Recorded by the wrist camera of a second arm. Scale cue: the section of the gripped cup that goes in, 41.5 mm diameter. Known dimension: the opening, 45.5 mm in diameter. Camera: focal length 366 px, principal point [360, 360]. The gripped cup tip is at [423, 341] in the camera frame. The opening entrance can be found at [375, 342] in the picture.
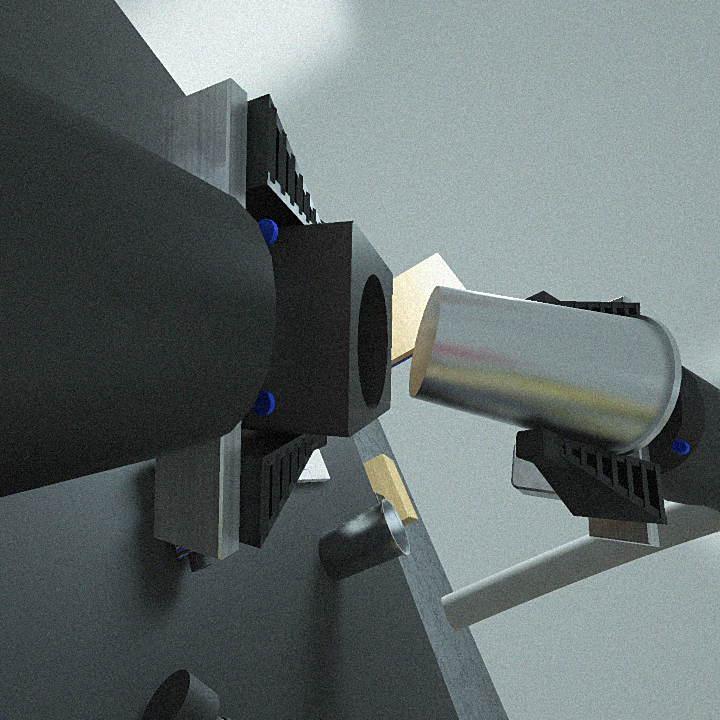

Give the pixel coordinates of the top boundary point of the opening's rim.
[375, 275]
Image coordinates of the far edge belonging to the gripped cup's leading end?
[415, 339]
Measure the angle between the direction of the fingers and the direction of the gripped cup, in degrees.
23 degrees
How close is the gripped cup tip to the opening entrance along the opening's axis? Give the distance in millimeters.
15 mm
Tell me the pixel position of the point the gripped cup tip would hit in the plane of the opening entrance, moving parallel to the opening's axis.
[383, 341]
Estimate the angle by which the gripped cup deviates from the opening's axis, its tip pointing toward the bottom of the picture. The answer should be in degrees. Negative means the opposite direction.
-12
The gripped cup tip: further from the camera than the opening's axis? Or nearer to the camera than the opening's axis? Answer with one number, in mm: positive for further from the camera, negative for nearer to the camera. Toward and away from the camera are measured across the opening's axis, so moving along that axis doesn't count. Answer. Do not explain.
14
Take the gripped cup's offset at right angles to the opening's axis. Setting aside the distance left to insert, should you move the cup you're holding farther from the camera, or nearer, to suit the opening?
Nearer
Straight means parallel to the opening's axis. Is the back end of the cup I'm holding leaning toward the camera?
No.
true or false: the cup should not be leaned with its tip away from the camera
false
